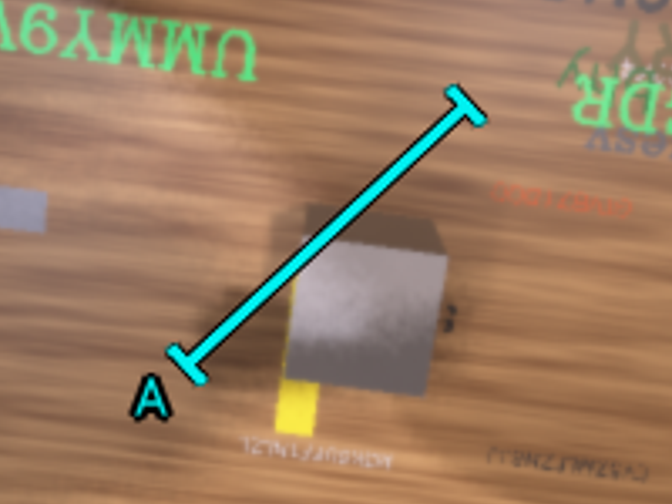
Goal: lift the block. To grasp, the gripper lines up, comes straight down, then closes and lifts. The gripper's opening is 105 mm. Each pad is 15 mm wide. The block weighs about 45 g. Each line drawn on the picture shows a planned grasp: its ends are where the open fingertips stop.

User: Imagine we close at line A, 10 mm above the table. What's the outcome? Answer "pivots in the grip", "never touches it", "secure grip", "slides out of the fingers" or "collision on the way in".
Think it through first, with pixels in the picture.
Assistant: Open fingertips: [186, 364] and [465, 105]
Way in: clear.
The fingers overlap it by 28 mm from their tips.
They meet a corner or a slope.
That's too steep for friction to hold.
Answer: slides out of the fingers
